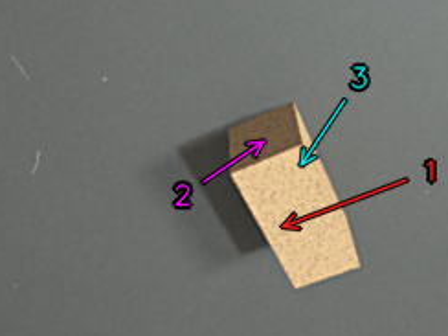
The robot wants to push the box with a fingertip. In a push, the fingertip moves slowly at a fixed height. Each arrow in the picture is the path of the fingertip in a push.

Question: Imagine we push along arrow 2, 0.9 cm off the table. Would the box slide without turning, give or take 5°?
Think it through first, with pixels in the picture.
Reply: The push goes from [203, 181] to [263, 141].
In the picture, it goes mostly right.
The center of mass is at [294, 198]. Projected to the push's height, it's at [291, 185].
The push's line passes above the center of mass.
Pushing right, above the center of mass, turns it clockwise.
Answer: No.
